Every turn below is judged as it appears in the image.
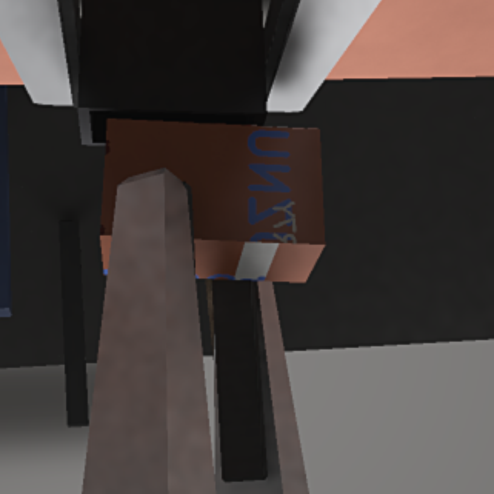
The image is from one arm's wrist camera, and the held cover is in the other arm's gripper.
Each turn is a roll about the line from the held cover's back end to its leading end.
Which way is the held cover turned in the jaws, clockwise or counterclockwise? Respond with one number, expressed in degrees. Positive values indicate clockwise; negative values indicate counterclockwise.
+30.6
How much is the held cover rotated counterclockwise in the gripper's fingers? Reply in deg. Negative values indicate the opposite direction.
-30.6
